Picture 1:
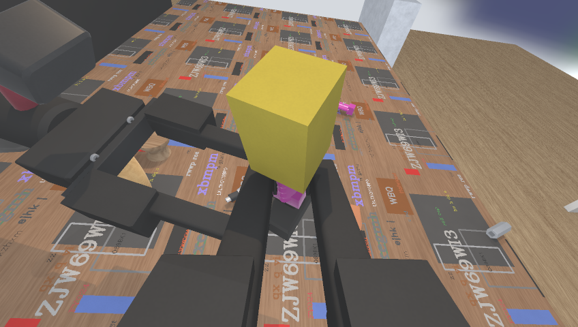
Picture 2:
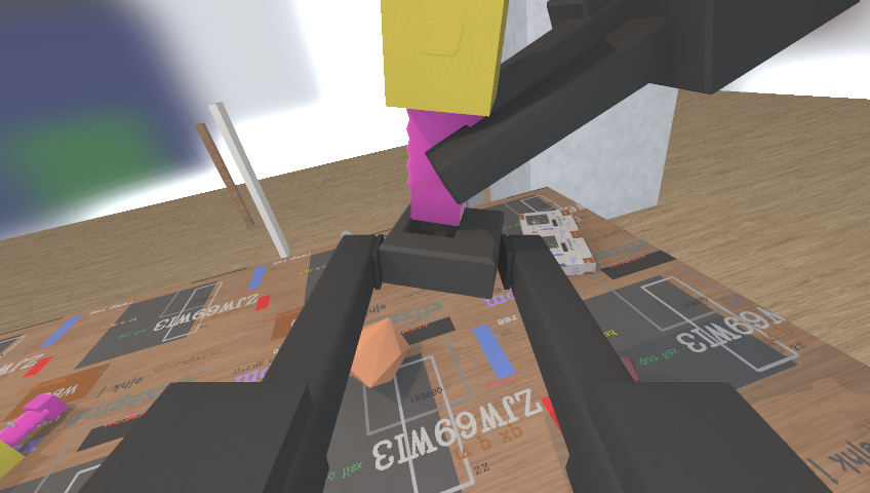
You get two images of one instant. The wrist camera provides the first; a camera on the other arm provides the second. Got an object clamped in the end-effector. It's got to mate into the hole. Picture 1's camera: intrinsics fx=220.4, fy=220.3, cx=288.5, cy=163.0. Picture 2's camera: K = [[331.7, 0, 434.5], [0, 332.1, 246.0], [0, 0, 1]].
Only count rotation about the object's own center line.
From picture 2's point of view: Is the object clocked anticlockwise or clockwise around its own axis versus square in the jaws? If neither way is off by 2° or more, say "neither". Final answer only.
clockwise

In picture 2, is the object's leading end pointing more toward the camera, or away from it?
away
